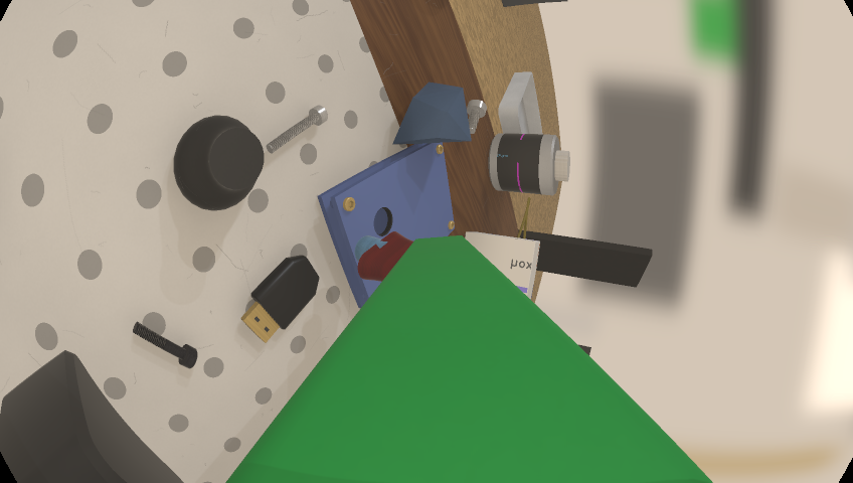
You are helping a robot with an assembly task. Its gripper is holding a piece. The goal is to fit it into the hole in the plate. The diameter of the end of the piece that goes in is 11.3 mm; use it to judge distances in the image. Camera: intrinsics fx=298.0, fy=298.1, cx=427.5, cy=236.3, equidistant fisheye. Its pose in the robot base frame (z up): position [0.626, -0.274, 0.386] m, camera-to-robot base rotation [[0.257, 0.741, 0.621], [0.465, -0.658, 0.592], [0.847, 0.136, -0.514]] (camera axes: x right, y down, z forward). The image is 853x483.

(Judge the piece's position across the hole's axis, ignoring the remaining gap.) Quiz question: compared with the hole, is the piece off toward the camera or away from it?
Toward it
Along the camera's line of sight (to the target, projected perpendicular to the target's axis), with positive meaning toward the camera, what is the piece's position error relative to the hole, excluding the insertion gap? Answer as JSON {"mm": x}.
{"mm": 21.4}
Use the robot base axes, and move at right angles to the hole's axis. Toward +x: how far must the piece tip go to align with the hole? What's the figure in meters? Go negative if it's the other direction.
0.0073
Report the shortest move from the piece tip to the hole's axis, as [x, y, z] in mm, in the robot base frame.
[7.3, 23.9, 0.0]
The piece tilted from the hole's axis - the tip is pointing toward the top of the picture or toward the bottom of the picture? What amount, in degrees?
up, 5°
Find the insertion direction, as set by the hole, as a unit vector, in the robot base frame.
[0.00, 0.00, -1.00]
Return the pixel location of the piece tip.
(364, 249)
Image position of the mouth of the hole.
(383, 221)
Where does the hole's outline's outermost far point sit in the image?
(391, 223)
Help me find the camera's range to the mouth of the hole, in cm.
14.0 cm
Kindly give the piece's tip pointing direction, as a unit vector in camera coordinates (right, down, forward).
[-0.82, -0.21, 0.54]
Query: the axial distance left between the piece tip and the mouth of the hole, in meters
0.0110 m
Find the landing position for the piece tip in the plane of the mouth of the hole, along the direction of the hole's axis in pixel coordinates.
(346, 245)
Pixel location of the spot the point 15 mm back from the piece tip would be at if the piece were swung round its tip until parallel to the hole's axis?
(395, 256)
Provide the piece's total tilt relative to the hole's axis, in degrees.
5°
